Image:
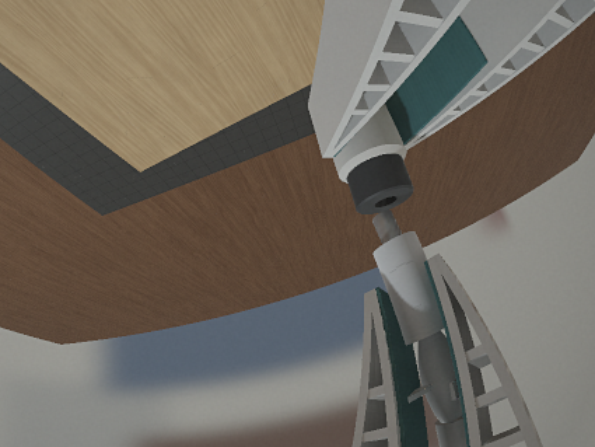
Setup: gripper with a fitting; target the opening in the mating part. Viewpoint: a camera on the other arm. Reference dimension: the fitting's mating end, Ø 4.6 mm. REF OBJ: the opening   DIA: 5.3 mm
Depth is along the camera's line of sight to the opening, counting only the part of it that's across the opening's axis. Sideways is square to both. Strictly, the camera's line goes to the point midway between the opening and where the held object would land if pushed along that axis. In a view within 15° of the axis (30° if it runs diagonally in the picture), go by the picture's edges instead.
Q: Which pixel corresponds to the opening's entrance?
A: x=385, y=202
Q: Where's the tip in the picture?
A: x=381, y=215
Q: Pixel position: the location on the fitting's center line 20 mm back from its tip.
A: x=418, y=305
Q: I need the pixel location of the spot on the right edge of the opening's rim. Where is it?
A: x=397, y=197
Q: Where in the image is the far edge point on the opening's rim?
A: x=386, y=205
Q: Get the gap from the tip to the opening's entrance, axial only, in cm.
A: 0.3
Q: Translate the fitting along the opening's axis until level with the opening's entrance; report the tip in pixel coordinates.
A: x=377, y=204
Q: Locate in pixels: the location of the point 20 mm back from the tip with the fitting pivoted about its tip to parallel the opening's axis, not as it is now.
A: x=405, y=310
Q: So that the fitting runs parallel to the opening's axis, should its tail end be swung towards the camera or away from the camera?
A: away
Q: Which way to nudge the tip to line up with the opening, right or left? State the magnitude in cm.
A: 0.2 cm right
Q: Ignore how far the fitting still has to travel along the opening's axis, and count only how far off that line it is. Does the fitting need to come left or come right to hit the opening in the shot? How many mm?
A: Right, 2 mm
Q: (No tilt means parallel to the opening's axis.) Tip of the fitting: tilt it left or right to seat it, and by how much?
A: Right by 8°
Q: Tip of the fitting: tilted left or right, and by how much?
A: Left by 8°
